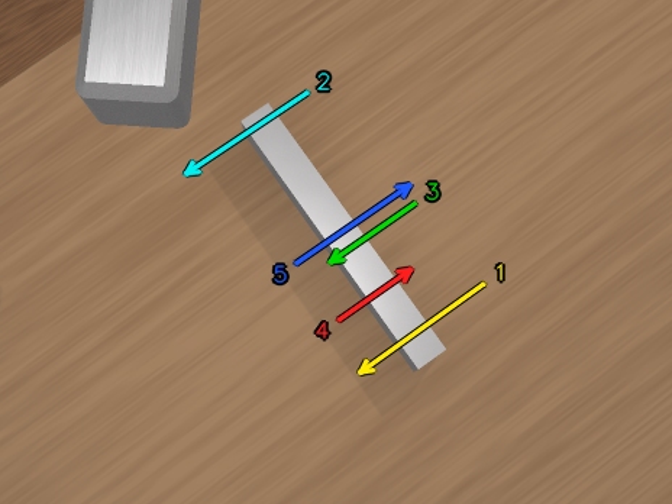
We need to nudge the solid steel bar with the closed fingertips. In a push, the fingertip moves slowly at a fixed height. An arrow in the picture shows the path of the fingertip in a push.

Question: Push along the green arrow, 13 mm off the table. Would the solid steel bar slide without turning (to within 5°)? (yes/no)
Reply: no
